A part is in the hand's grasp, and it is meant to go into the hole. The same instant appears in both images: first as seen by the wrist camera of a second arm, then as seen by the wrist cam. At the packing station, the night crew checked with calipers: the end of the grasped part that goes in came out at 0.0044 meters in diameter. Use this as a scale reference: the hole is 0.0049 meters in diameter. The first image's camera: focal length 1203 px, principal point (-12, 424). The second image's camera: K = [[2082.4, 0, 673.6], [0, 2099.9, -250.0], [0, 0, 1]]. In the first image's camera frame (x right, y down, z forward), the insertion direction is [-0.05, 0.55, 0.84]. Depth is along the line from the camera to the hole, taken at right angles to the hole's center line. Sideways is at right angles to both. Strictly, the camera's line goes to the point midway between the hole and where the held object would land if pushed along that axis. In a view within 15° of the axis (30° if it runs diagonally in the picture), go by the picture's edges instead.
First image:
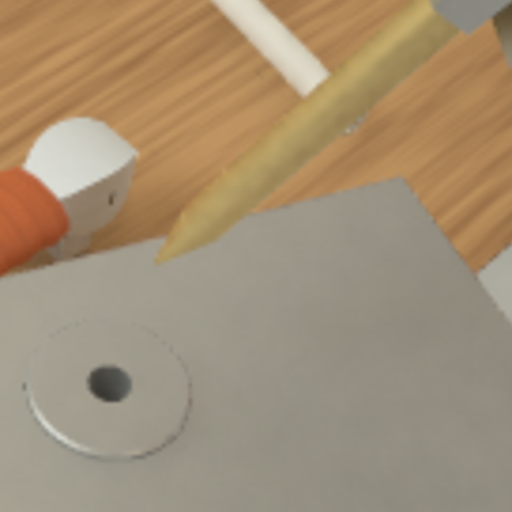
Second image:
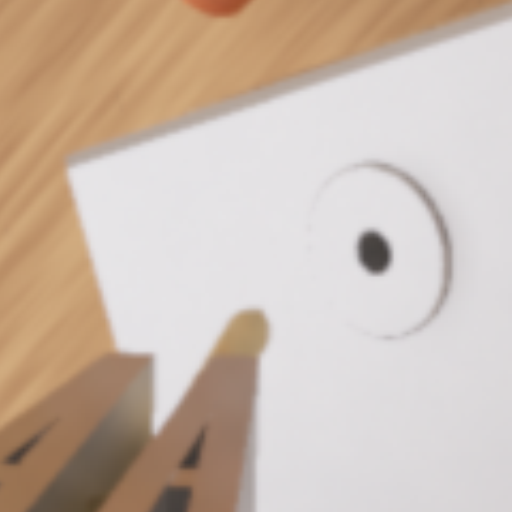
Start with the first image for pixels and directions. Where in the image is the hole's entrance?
(109, 383)
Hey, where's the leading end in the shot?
(156, 262)
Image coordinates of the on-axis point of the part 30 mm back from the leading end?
(402, 45)
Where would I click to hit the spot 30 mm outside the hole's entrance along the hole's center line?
(154, 189)
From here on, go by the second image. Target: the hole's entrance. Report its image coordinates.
(373, 252)
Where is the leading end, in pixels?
(260, 310)
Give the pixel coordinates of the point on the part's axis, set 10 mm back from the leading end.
(241, 343)
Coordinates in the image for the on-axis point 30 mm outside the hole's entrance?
(174, 339)
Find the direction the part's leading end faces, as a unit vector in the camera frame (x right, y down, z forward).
[-0.03, -0.04, 1.00]
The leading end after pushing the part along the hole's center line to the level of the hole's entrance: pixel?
(388, 254)
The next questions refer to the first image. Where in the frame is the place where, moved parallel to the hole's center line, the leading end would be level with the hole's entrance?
(126, 383)
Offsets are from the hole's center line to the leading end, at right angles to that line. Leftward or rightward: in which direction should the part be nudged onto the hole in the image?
Leftward
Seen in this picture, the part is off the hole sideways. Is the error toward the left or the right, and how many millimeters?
Toward the right, 2 mm
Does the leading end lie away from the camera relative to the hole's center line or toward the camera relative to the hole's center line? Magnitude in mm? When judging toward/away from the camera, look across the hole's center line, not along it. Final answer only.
Away, 1 mm
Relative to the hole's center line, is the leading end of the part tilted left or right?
Left
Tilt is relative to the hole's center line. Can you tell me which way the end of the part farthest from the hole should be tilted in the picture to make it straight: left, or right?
Left
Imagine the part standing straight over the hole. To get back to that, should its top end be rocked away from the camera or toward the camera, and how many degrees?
Toward the camera, 10.0 degrees.
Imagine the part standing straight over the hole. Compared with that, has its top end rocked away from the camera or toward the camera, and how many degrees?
Away from the camera, 10.0 degrees.
